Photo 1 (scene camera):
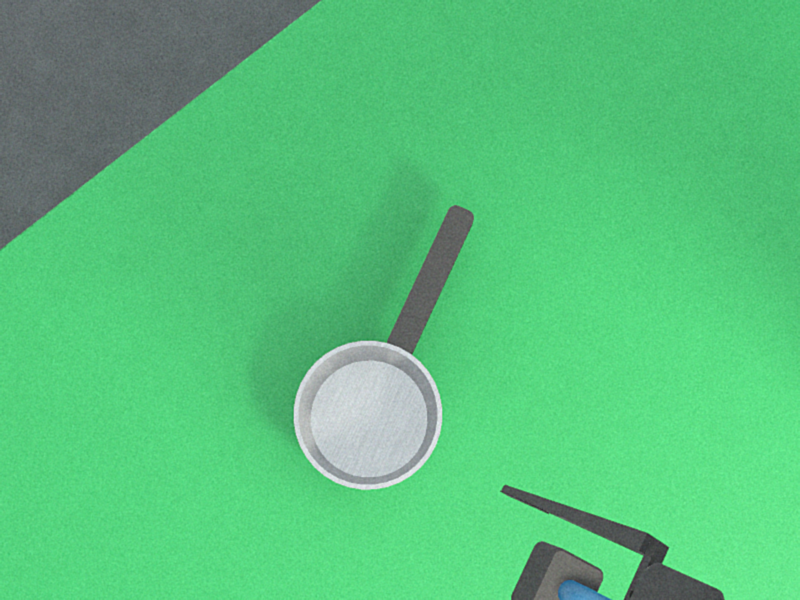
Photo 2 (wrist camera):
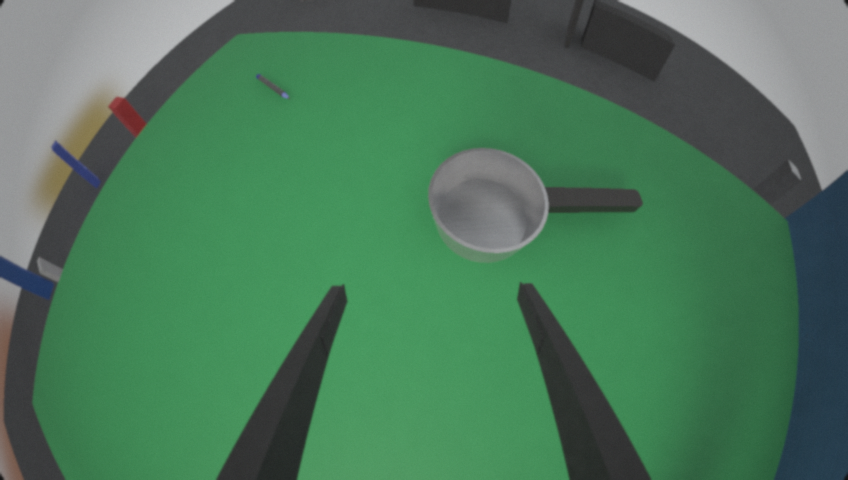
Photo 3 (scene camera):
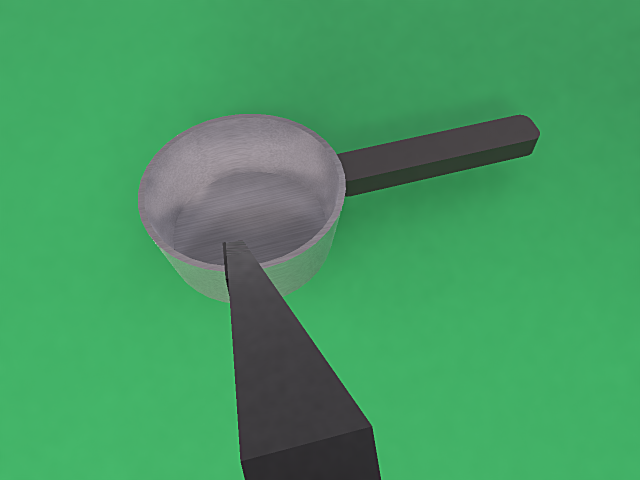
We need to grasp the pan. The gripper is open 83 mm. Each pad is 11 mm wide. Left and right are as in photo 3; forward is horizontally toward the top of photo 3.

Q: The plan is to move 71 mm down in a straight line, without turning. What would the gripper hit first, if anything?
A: Nothing
